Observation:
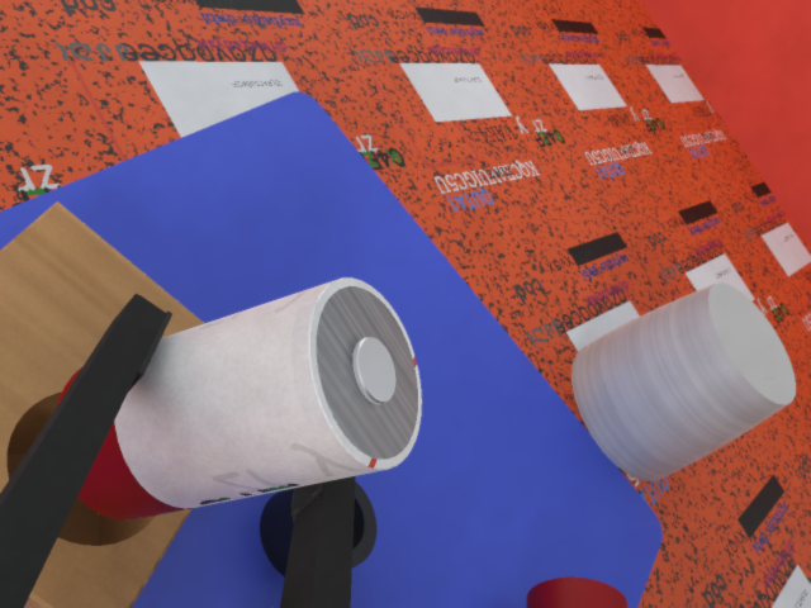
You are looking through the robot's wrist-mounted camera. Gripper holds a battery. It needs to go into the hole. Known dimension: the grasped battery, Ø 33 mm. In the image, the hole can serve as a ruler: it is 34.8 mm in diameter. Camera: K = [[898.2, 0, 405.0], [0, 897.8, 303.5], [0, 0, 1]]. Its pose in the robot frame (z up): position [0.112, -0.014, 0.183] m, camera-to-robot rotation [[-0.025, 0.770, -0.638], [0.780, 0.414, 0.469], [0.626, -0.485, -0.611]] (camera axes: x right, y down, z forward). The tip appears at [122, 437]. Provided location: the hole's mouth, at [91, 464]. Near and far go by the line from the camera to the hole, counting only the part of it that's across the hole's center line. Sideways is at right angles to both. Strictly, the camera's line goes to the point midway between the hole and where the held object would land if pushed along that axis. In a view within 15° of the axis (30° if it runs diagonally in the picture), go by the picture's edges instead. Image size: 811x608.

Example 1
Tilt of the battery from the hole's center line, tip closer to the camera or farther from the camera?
Closer

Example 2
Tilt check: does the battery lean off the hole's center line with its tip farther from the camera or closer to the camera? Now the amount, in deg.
Closer, 5°

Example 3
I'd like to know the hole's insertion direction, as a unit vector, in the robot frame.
[0.00, 0.00, -1.00]

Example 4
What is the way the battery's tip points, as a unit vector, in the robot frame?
[-0.09, -0.32, -0.94]

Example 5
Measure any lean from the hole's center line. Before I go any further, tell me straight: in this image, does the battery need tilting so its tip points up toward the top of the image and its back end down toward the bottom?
No

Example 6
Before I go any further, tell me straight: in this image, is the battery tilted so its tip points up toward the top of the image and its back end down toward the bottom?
Yes

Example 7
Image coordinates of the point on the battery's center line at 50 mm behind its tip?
[319, 385]

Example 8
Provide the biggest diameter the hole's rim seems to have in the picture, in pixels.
166 px

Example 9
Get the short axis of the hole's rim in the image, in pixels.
149 px

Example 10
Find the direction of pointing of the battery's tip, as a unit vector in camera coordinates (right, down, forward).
[-0.84, 0.25, 0.48]

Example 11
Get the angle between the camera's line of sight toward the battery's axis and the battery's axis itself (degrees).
42°

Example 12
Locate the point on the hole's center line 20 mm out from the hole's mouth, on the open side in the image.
[133, 426]

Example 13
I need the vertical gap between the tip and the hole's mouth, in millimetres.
15 mm

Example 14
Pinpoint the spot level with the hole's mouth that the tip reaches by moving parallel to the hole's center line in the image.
[92, 464]
